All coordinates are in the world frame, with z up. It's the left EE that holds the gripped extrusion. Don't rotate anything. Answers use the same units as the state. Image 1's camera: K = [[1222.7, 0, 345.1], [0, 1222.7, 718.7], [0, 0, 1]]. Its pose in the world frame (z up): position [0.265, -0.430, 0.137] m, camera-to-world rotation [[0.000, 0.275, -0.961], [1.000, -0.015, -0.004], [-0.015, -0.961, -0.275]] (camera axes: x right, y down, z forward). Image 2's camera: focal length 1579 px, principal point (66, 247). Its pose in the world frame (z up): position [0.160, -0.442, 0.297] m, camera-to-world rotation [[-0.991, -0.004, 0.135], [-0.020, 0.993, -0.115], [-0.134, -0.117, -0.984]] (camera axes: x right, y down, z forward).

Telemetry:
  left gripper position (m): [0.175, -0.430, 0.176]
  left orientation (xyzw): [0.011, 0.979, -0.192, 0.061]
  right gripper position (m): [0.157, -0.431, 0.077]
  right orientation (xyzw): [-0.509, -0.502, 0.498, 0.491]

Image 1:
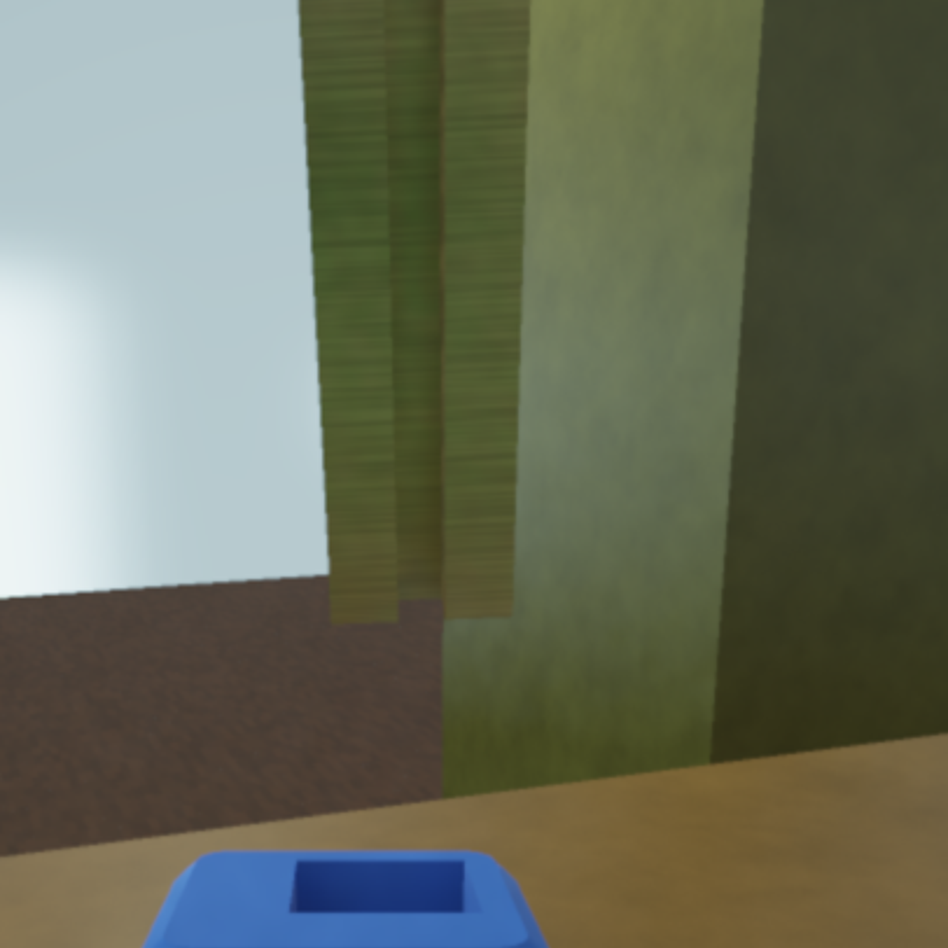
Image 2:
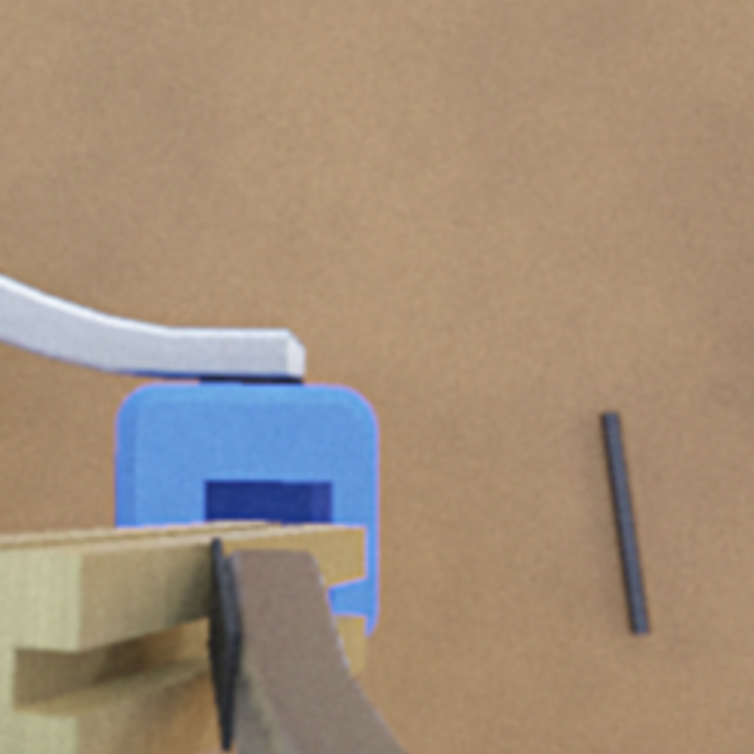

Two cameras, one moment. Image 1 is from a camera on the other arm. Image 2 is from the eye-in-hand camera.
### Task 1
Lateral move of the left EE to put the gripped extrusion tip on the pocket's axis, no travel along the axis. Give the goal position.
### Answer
[0.175, -0.433, 0.176]
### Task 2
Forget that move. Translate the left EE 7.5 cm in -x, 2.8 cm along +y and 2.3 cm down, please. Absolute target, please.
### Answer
[0.100, -0.402, 0.153]
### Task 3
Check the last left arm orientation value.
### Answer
[0.011, 0.979, -0.192, 0.061]
